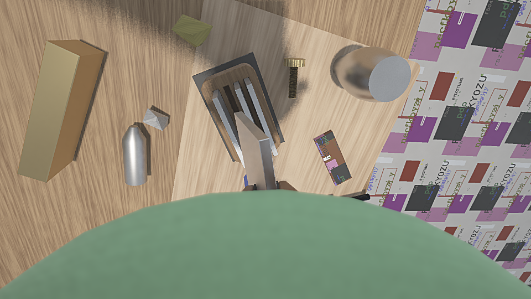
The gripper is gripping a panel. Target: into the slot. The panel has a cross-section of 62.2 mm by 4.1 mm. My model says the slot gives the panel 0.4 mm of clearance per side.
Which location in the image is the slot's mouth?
(240, 120)
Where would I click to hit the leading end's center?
(248, 165)
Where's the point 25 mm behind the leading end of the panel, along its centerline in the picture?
(260, 185)
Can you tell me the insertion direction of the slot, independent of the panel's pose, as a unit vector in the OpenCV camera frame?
[-0.15, -0.42, 0.90]
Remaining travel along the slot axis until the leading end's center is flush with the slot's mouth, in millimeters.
Unclear at this size: roughly 71 to 95 mm. A closer look would settle it.
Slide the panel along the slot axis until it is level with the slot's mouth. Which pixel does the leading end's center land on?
(239, 118)
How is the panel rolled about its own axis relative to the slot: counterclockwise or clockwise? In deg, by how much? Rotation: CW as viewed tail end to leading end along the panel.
Clockwise, 12°
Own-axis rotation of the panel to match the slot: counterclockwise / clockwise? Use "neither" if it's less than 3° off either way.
Counterclockwise
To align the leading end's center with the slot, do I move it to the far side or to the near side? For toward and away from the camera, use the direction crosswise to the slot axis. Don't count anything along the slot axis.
Far side
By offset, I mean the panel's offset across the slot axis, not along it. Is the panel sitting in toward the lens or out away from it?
in
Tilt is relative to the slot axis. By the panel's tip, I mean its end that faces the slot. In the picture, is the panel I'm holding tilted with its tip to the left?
Yes
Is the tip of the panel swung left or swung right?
It's swung left.
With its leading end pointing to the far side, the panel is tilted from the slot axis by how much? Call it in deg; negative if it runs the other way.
2
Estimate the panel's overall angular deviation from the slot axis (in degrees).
9°
